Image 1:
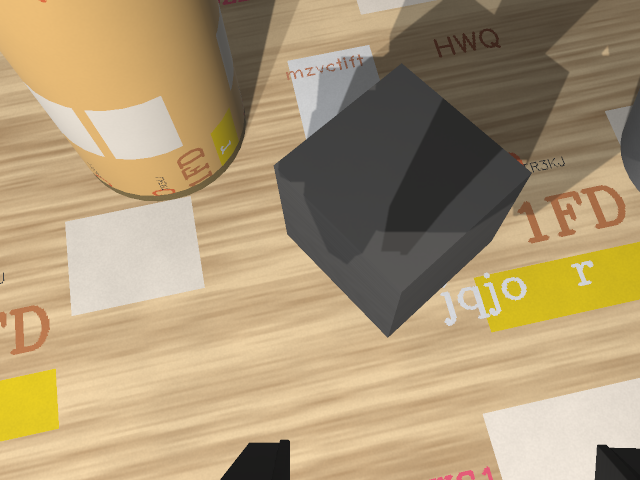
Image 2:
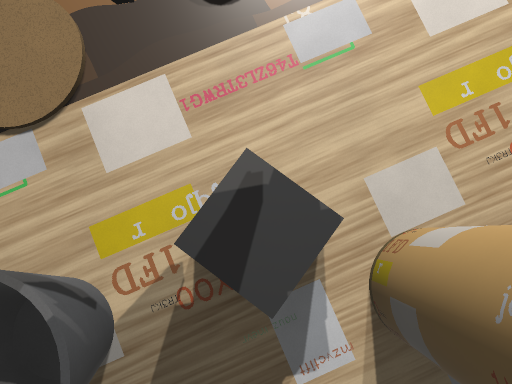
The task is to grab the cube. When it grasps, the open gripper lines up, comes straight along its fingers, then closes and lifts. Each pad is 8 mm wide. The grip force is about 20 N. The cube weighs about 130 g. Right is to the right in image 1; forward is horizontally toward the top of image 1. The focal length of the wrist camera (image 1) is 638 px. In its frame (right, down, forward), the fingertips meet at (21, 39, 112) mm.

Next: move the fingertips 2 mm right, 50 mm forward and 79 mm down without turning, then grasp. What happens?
A finger catches its edge, and pushes it aside.

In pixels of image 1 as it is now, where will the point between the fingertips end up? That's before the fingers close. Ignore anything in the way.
(400, 309)

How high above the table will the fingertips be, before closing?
20 mm

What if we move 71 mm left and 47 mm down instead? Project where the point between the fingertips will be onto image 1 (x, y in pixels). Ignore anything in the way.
(122, 472)

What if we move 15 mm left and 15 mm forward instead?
(353, 376)
